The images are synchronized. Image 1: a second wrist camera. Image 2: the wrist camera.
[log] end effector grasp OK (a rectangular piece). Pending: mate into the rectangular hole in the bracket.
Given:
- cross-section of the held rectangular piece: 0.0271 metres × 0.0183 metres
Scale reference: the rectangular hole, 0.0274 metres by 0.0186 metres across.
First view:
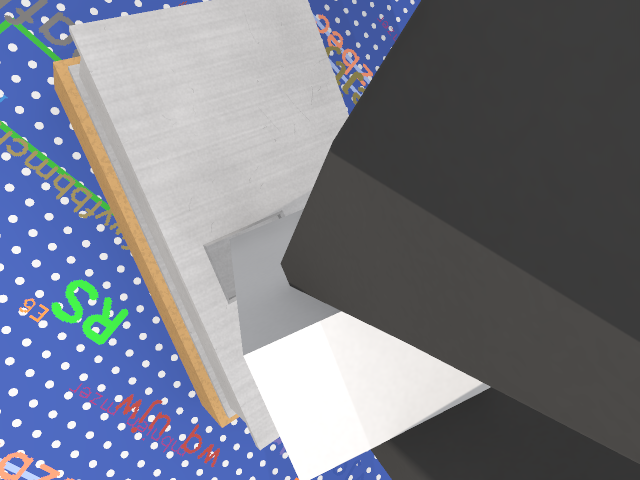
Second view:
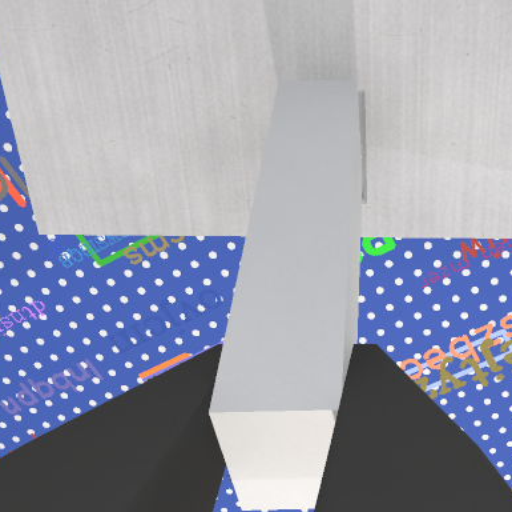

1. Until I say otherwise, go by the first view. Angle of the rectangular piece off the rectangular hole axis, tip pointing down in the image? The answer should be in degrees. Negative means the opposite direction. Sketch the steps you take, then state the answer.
Tip at (280, 248)
50 mm back along its center line: (308, 285)
If it were straight, that would be at (369, 249)
The difference has a component of 37.1 px down in the image
At about 4.52 px/mm, that's 37.1 / 4.52 = 8.2 mm
Its tail end leans asin(8.2 / 50) = 9° that way, so its tip points up in the image
So: -9

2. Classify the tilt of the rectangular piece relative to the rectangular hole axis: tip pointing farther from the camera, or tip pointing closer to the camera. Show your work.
Tip at (280, 248)
50 mm back along its center line: (308, 285)
If it were straight, that would be at (369, 249)
The difference has a component of 53.8 px closer to the camera
At about 3.87 px/mm, that's 53.8 / 3.87 = 13.9 mm
Its tail end leans asin(13.9 / 50) = 16° that way, so its tip points farther from the camera
So: farther

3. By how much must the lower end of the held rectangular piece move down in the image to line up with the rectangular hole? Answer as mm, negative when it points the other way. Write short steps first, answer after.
Tip at (280, 248), rectangular hole at (256, 255)
Gap along the axis ≈ 7.1 mm
Pushed straight in, it lands at (271, 248)
Its miss has a component of 7.3 px up in the image
Scale that way ≈ 3.03 px/mm
Offset = 7.3 / 3.03 = 2.4 mm
So: +2.4

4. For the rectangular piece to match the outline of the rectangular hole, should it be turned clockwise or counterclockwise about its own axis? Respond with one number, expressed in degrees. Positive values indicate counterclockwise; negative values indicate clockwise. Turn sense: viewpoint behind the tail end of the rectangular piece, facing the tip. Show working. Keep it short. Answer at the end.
Across its tip, its midline runs from (240, 265) to (319, 232)
Matched to the rectangular hole, that would run from (240, 265) to (319, 233)
So it's rolled about 1° counterclockwise
So: -1

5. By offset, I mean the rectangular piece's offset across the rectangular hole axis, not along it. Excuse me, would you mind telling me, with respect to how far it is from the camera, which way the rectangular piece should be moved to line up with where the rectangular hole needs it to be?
Nearer the camera

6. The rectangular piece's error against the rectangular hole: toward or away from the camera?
Away
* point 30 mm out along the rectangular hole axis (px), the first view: (296, 257)
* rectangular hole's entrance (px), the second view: (326, 148)
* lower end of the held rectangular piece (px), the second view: (323, 131)
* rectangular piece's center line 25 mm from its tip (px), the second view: (316, 191)
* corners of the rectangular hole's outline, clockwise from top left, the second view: (287, 93), (361, 94), (363, 200), (294, 199)
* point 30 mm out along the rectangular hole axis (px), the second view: (312, 181)
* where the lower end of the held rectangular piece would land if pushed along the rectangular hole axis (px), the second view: (326, 125)
